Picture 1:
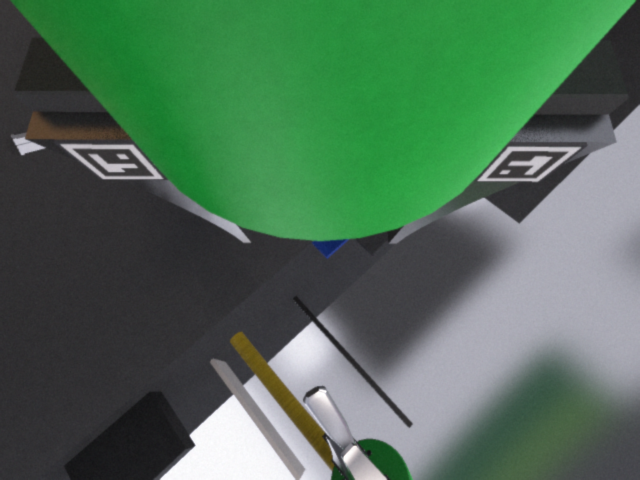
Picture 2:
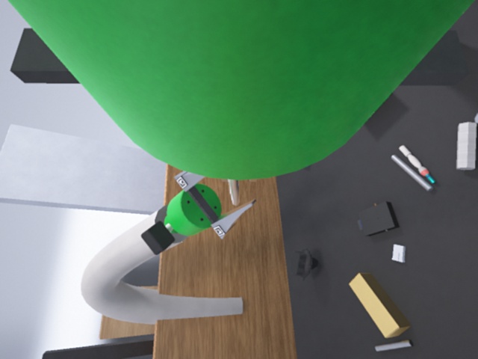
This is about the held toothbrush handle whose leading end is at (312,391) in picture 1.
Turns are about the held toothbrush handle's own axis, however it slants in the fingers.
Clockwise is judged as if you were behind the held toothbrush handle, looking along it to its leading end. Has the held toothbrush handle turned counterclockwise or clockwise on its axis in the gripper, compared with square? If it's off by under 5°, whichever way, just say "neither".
counterclockwise
